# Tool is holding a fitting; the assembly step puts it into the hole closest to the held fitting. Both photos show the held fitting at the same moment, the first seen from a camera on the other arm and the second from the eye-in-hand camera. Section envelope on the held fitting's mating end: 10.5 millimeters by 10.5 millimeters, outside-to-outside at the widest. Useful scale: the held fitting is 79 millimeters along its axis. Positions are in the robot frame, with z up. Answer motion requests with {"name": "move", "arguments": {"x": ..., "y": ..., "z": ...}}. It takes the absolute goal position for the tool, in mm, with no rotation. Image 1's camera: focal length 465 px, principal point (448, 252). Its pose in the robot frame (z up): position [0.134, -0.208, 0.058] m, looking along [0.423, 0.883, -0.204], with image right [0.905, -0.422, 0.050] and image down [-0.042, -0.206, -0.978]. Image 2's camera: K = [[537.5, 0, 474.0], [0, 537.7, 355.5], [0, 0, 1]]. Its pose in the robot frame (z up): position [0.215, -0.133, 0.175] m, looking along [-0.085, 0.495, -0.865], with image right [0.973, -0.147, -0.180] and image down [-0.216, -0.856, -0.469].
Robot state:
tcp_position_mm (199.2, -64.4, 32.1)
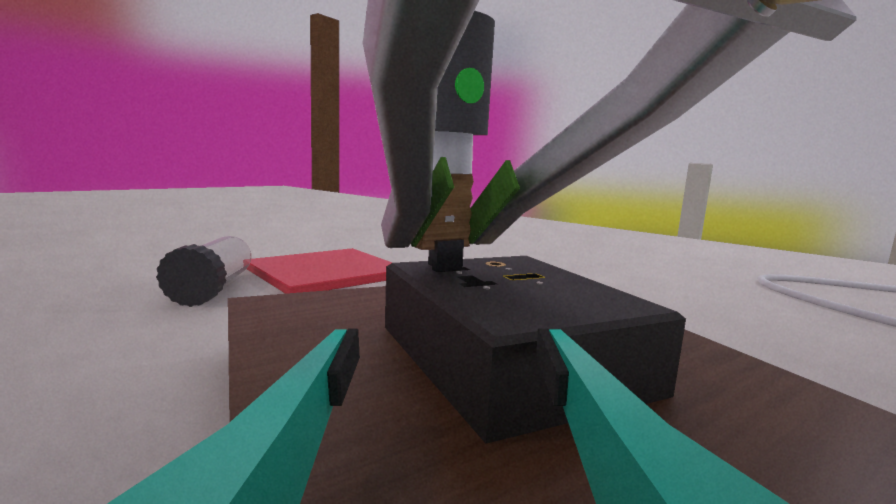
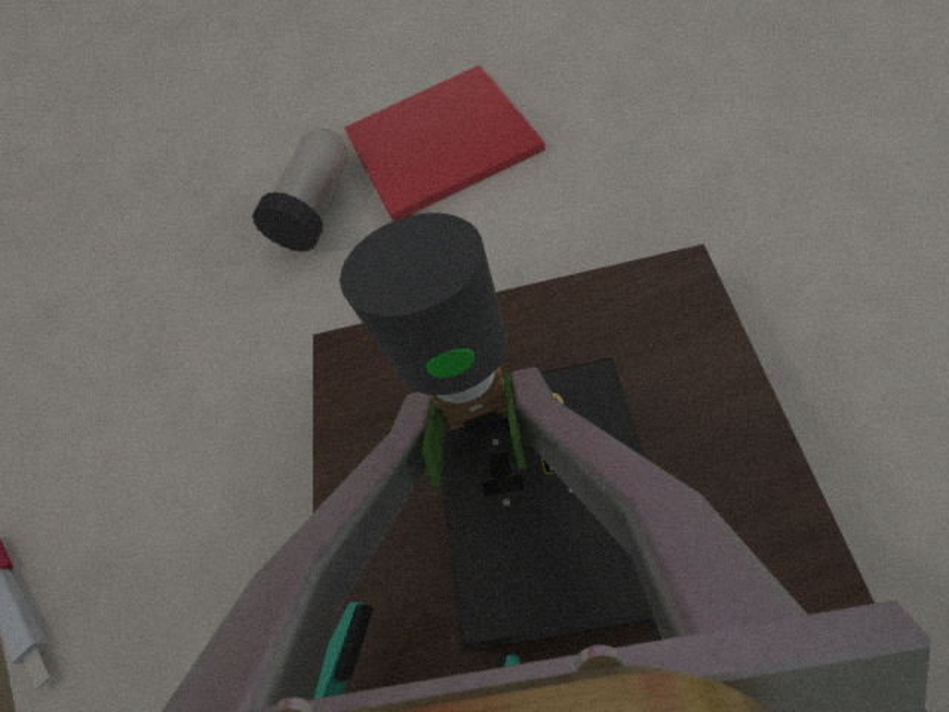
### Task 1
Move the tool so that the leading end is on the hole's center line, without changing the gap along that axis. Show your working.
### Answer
Now at (199.2, -64.4, 32.1)
Move by (2.8, 0.5, 0.0)
x: 199.2 + 2.8 = 202.0
y: -64.4 + 0.5 = -63.9
z: 32.1 + 0.0 = 32.1
So: {"name": "move", "arguments": {"x": 202.0, "y": -63.9, "z": 32.1}}
